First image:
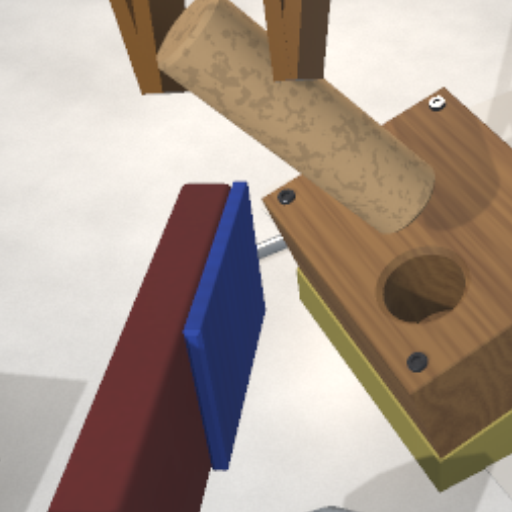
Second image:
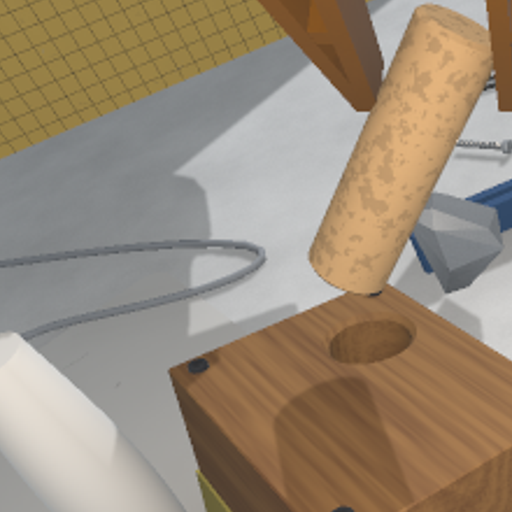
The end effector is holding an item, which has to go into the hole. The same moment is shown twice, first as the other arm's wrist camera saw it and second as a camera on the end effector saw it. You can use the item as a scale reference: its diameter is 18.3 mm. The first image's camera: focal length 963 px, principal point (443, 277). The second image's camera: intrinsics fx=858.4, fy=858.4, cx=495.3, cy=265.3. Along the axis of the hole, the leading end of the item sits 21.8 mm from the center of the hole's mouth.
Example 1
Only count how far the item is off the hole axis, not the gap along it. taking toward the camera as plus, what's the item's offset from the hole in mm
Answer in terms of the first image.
-6 mm
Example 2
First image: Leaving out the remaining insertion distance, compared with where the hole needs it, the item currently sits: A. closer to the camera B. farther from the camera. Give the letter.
B
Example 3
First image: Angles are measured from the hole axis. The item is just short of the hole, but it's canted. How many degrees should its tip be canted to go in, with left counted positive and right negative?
+28°
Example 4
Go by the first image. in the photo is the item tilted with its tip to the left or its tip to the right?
right
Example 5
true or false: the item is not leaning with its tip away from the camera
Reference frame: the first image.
true
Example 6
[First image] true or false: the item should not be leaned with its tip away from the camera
false
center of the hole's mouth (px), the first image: (422, 284)
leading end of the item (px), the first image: (407, 201)
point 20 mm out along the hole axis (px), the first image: (401, 230)
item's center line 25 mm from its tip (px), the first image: (323, 135)
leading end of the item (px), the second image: (346, 271)
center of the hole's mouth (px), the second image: (369, 336)
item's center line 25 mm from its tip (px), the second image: (390, 177)
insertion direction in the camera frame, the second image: [0.08, 0.88, 0.47]
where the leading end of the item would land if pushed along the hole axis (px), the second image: (361, 353)
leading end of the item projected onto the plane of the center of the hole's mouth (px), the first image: (429, 261)
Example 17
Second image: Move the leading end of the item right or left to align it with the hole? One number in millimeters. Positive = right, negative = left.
2
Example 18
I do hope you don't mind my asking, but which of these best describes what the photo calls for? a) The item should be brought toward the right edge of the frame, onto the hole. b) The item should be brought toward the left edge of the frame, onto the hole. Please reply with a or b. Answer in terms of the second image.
a
